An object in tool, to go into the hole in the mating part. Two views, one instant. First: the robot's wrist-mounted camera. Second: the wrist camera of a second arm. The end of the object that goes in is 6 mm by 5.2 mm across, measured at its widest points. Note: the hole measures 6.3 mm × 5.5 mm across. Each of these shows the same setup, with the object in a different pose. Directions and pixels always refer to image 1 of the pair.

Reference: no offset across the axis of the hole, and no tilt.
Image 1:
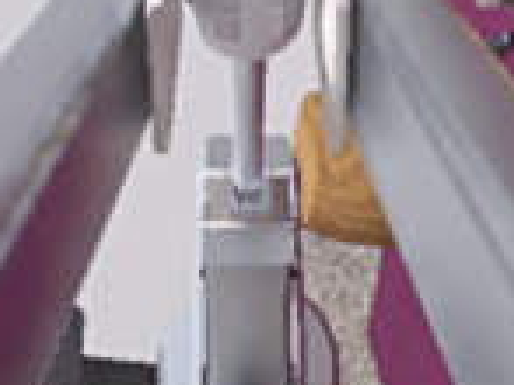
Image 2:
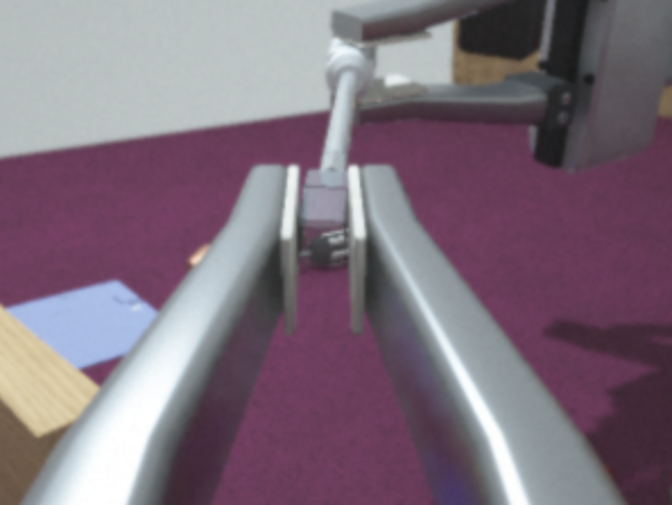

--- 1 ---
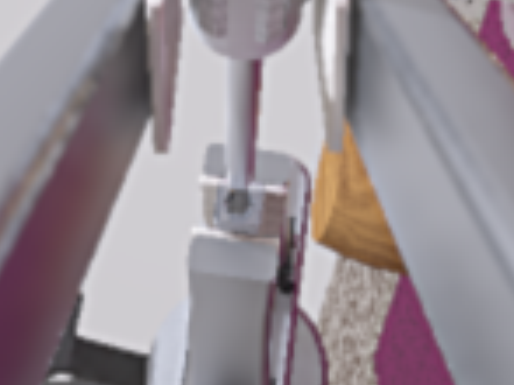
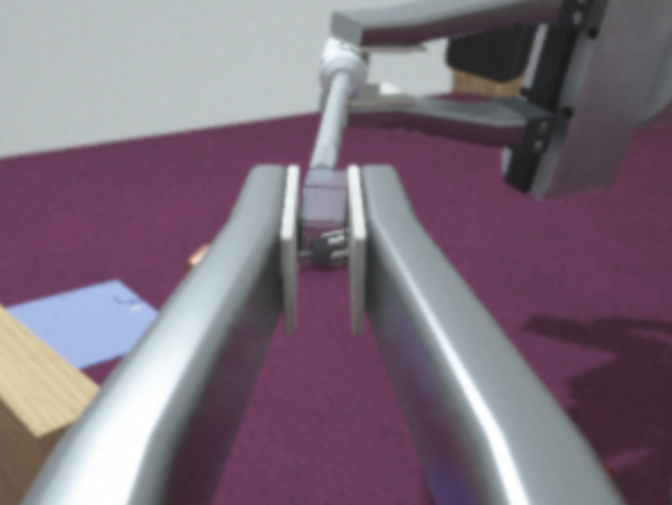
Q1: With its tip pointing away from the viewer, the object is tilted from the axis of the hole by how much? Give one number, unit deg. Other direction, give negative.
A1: 0

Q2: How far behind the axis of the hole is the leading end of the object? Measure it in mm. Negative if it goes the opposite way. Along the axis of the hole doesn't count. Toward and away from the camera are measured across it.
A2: 2
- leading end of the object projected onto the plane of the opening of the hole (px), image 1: (240, 190)
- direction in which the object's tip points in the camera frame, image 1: [-0.02, 0.48, 0.87]

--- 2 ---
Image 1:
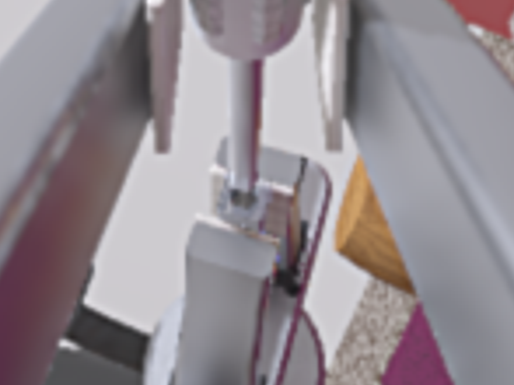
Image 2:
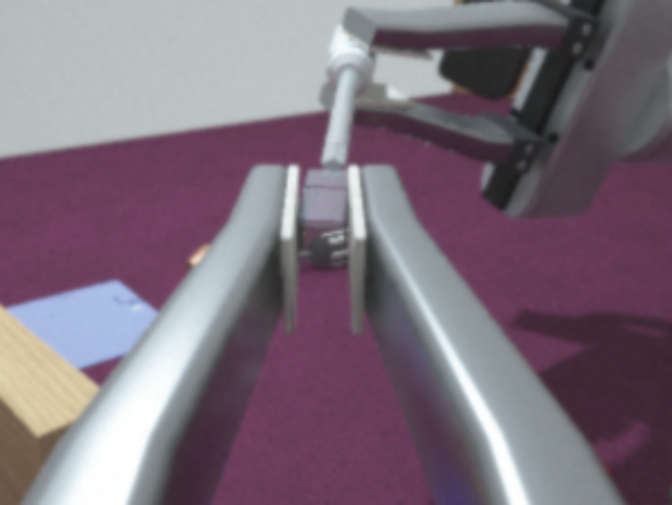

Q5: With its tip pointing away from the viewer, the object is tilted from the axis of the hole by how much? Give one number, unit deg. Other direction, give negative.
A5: 0

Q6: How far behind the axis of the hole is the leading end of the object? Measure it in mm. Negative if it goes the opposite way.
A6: 0
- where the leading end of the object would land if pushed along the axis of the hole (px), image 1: (244, 194)
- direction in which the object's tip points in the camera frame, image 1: [-0.01, 0.49, 0.87]

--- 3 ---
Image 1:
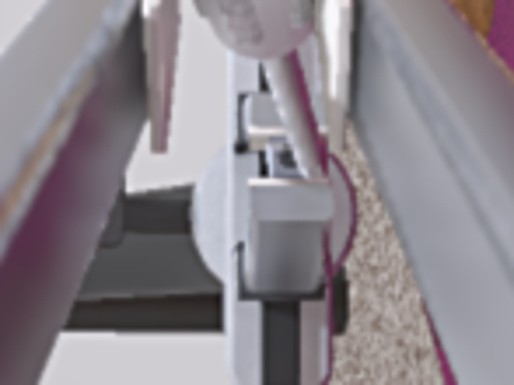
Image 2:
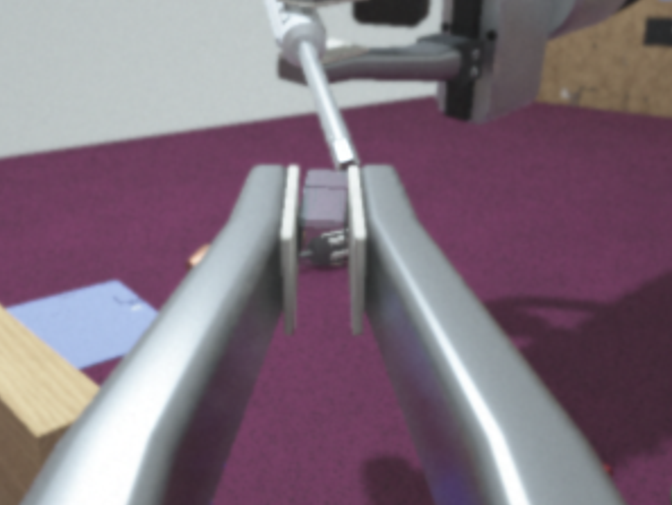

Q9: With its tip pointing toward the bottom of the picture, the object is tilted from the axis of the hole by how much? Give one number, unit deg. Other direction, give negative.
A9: 14

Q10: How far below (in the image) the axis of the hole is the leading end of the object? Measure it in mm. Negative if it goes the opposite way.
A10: 3
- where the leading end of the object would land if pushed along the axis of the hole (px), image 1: (308, 170)
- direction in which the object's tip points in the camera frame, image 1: [0.14, 0.46, 0.88]

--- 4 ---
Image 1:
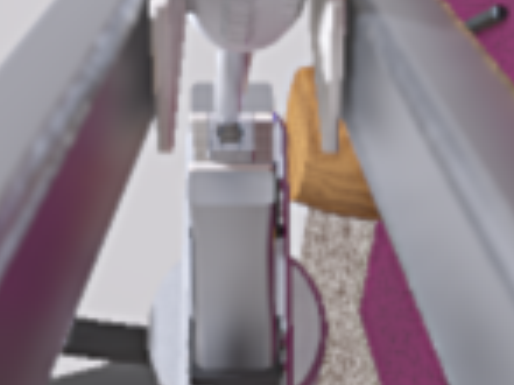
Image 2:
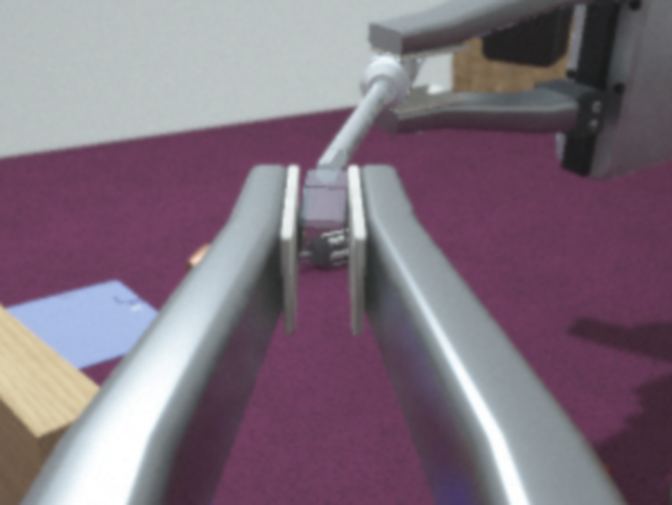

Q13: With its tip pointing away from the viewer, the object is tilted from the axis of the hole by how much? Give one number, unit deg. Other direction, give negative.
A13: 9

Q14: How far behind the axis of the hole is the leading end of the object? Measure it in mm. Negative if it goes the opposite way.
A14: 1
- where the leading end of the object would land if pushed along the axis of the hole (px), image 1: (228, 125)
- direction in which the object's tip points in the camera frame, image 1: [-0.05, 0.35, 0.94]
